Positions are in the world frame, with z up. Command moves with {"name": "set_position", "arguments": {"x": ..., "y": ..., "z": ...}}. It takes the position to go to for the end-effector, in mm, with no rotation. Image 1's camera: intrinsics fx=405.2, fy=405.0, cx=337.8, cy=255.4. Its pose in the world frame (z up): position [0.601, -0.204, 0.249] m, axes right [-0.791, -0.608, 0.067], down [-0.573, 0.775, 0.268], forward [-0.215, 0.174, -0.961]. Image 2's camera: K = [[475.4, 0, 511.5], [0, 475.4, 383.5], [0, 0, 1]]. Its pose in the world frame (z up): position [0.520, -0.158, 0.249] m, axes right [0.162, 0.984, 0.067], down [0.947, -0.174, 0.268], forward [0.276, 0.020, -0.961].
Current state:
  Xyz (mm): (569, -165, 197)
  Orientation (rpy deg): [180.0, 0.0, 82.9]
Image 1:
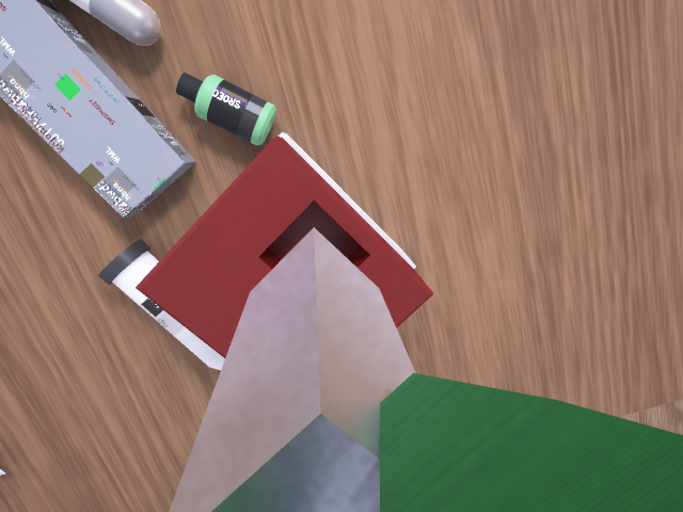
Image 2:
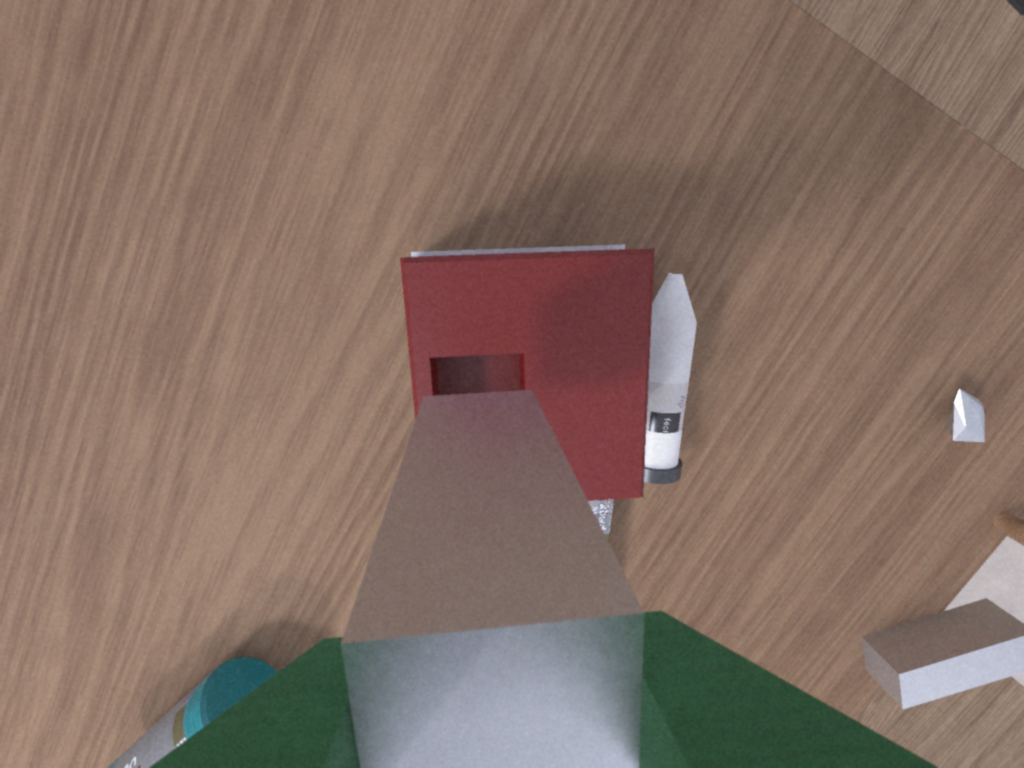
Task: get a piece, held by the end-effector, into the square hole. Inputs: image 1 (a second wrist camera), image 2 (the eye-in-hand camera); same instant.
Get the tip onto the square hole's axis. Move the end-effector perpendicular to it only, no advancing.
{"name": "set_position", "arguments": {"x": 569, "y": -165, "z": 197}}
